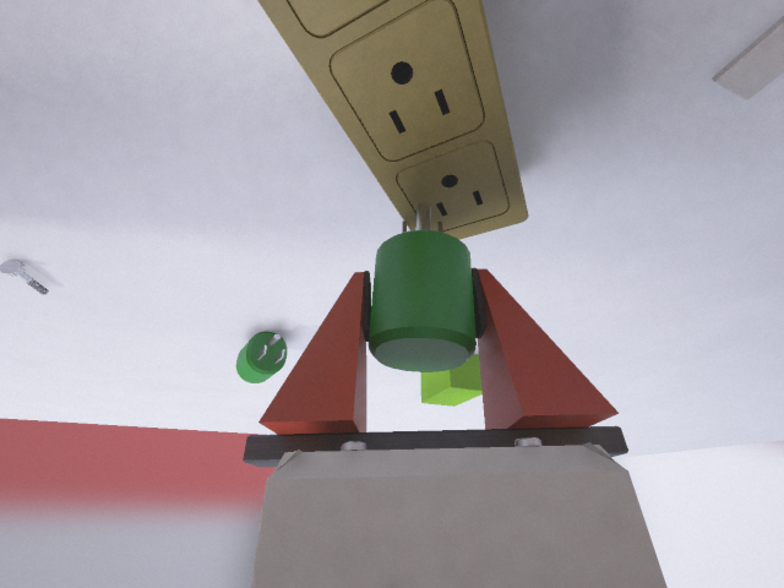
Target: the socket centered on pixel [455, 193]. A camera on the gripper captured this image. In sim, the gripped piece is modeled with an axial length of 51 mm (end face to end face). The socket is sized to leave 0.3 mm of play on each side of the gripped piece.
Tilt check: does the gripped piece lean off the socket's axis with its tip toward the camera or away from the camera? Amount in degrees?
1 degree toward

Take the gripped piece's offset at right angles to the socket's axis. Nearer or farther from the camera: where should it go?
nearer

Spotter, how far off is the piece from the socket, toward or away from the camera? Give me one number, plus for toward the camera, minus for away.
-7.5 mm

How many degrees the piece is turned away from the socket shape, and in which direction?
25° clockwise

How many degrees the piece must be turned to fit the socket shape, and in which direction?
25° counterclockwise

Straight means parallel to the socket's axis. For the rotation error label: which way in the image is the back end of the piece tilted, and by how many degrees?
Left, 2°

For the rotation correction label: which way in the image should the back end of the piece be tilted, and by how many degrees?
Right, 2°
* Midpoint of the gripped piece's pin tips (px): [422, 217]
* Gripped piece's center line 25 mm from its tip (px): [422, 277]
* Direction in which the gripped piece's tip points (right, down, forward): [0.05, -0.88, 0.48]
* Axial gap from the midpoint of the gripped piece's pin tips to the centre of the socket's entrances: 1.9 mm
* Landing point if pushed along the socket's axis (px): [422, 213]
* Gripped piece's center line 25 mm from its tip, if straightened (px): [425, 276]
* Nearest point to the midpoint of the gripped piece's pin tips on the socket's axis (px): [455, 198]
